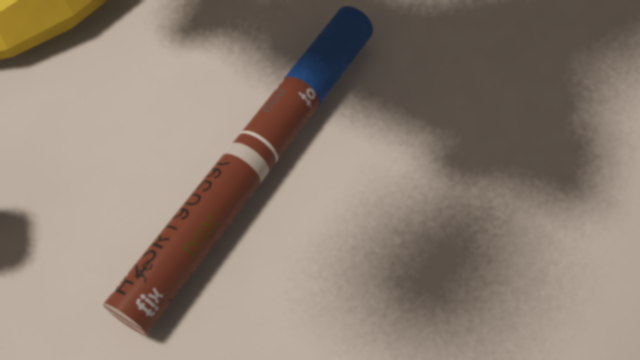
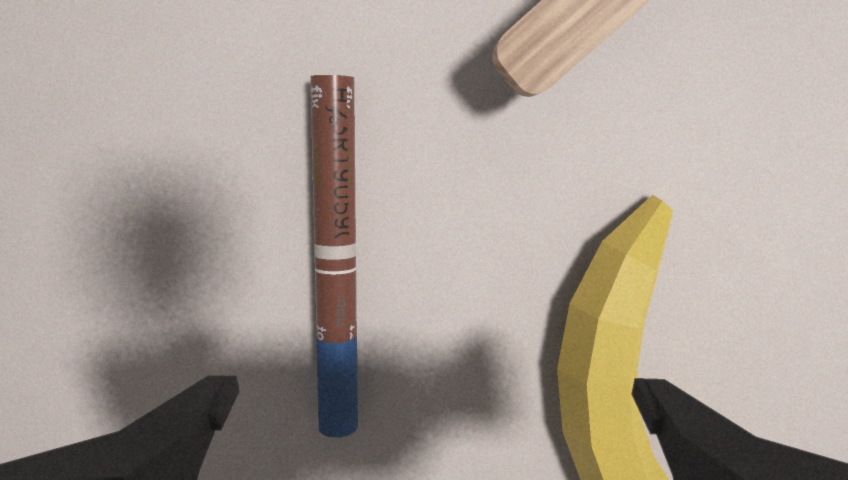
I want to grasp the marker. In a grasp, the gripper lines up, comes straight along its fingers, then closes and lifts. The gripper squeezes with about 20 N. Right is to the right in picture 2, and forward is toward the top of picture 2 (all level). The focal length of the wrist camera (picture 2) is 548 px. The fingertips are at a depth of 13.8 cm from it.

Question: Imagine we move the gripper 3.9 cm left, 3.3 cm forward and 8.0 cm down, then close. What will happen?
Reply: It's held firmly, and lifts cleanly.

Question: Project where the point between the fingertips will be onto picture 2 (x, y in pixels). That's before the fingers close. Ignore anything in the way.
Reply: (334, 211)

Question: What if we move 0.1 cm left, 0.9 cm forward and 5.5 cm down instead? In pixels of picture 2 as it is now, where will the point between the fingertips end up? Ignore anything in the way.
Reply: (430, 289)

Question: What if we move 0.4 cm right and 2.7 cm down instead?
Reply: (446, 343)
